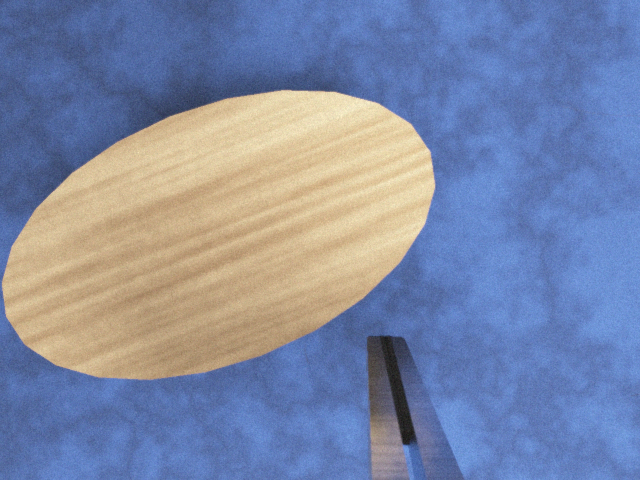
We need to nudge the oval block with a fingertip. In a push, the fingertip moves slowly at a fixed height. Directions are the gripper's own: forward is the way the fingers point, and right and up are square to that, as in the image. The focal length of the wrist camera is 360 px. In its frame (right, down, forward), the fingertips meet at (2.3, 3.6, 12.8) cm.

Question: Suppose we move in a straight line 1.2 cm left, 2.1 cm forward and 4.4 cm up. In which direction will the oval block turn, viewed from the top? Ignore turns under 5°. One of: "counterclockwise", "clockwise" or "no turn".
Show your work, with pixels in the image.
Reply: The push goes from (384, 341) to (350, 205).
In the image, it goes mostly up.
The center of mass is at (232, 236).
The push's line passes right of the center of mass.
Pushing up, right of the center of mass, turns it counterclockwise.
Answer: counterclockwise
